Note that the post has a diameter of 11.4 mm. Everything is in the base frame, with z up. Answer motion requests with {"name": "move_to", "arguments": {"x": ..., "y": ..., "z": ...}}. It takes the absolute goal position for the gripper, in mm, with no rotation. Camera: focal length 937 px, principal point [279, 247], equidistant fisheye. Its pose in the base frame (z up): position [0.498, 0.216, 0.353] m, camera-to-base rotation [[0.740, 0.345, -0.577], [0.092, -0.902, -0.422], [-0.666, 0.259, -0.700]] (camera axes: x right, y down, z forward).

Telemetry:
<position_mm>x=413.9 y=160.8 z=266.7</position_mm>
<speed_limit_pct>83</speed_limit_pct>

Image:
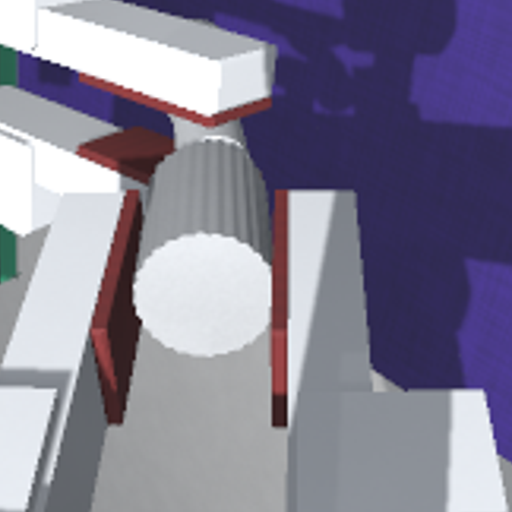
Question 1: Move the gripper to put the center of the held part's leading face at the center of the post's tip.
{"name": "move_to", "arguments": {"x": 412.2, "y": 163.9, "z": 263.5}}
